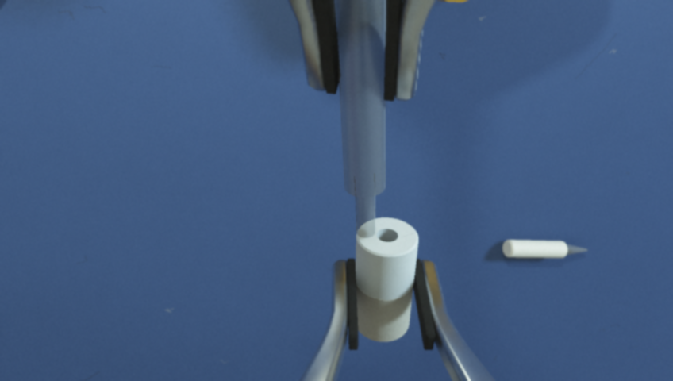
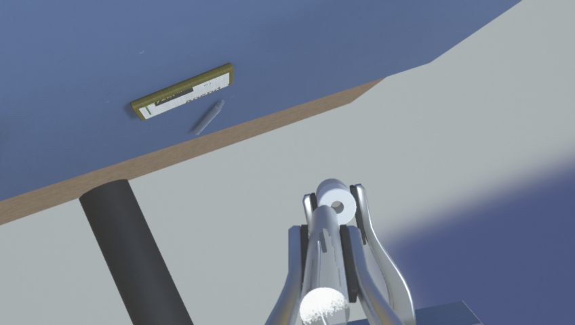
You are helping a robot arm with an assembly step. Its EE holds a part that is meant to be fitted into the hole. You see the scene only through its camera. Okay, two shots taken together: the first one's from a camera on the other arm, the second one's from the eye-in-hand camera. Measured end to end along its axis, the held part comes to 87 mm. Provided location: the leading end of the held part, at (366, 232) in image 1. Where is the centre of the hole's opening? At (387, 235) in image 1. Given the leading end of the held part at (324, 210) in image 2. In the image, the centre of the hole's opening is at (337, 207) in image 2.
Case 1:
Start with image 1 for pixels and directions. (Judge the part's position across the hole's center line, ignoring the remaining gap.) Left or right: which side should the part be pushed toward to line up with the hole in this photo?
right
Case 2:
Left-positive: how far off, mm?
5.0 mm
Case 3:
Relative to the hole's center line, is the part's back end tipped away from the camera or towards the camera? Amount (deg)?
0 degrees
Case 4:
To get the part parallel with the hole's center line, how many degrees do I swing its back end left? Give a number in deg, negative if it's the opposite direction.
-3
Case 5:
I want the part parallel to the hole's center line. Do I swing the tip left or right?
Left
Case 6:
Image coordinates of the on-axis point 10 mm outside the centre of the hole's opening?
(389, 200)
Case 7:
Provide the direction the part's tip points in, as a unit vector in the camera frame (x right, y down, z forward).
[0.05, 0.84, 0.54]
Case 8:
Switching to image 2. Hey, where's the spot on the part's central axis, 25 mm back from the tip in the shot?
(324, 226)
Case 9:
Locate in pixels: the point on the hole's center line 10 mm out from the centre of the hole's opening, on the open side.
(339, 213)
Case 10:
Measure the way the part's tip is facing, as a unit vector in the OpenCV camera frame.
[0.08, -0.10, 0.99]
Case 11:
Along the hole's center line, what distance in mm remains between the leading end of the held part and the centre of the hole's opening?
0.8 mm
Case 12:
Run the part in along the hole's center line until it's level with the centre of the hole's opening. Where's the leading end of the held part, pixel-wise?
(324, 209)
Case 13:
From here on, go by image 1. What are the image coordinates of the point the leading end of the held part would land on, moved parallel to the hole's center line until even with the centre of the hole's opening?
(365, 235)
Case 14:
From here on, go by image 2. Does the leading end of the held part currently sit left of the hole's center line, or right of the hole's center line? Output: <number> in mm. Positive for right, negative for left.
-5.0
